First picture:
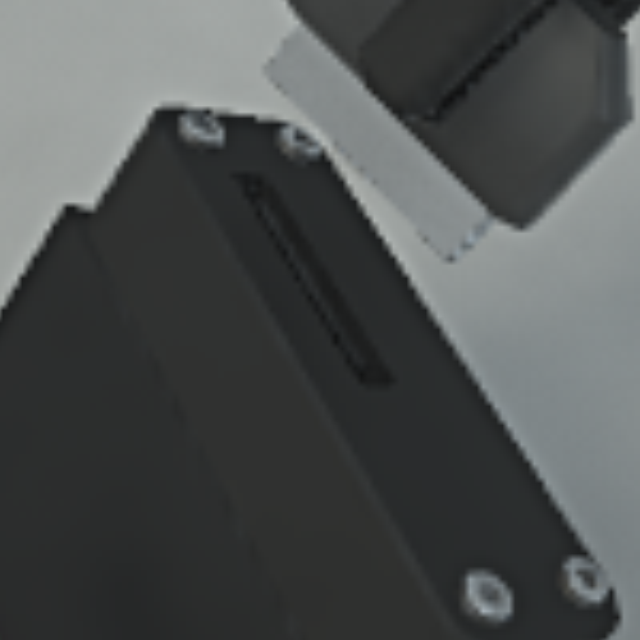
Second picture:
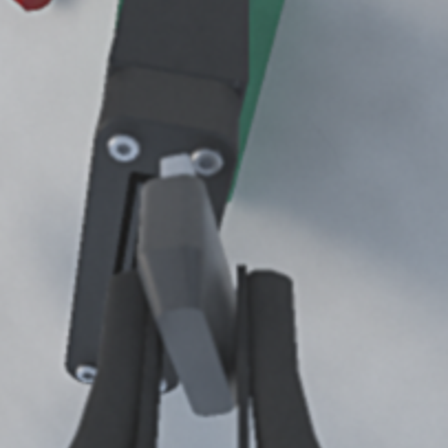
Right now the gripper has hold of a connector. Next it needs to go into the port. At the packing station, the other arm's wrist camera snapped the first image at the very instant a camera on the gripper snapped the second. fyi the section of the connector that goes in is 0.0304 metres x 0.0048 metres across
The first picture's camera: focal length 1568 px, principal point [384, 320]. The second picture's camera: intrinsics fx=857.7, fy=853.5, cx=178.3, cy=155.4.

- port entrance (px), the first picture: [312, 276]
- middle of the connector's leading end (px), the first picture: [362, 162]
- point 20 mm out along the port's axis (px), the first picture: [416, 136]
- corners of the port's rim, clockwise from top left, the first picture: [231, 172], [267, 176], [399, 387], [363, 388]
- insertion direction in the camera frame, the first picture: [-0.54, 0.67, 0.51]
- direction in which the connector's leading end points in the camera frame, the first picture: [-0.59, 0.65, 0.47]
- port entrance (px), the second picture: [132, 236]
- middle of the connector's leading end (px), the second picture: [195, 222]
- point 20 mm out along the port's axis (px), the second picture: [119, 316]
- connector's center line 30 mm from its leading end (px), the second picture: [197, 364]
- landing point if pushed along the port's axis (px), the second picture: [197, 198]
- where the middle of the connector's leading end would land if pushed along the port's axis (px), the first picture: [332, 203]
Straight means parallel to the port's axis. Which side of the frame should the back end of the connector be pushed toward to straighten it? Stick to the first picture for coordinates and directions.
Left
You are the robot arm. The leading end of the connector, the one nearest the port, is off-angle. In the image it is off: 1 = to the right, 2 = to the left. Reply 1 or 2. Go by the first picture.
2
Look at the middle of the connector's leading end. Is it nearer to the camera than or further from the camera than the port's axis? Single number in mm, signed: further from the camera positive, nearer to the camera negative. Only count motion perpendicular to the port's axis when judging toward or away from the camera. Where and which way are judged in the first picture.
+15.2
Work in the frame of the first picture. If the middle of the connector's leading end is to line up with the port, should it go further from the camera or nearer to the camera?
nearer
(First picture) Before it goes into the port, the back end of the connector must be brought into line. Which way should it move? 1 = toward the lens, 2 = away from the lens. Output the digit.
1
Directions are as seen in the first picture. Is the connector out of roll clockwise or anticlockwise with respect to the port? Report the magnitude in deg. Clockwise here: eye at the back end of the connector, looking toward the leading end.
anticlockwise, 23°
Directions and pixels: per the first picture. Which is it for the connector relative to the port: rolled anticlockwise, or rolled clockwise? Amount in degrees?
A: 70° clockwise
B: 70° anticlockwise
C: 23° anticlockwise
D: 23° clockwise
C
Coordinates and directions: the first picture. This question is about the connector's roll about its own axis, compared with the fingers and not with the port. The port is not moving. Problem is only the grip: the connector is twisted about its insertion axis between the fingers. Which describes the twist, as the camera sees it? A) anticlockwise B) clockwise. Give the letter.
A
